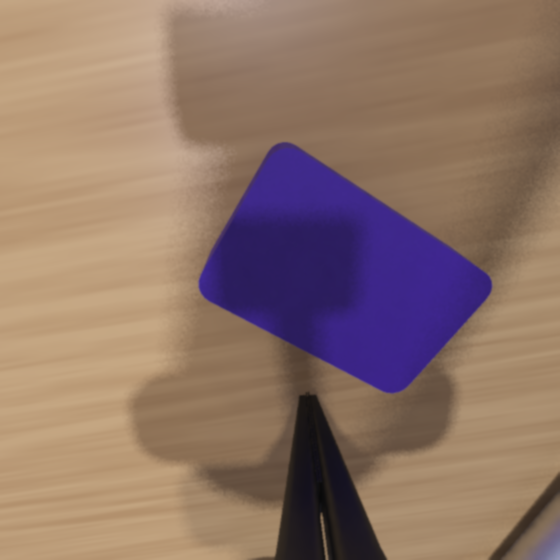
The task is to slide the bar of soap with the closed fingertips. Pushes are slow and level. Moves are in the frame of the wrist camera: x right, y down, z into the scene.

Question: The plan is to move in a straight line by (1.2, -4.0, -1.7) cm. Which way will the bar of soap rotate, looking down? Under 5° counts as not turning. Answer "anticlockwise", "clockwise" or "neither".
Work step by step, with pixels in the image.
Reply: The push goes from (307, 406) to (344, 307).
In the image, it goes mostly up.
The center of mass is at (340, 272). Projected to the push's height, it's at (338, 268).
The push's line passes right of the center of mass.
Pushing up, right of the center of mass, turns it counterclockwise.
Answer: anticlockwise
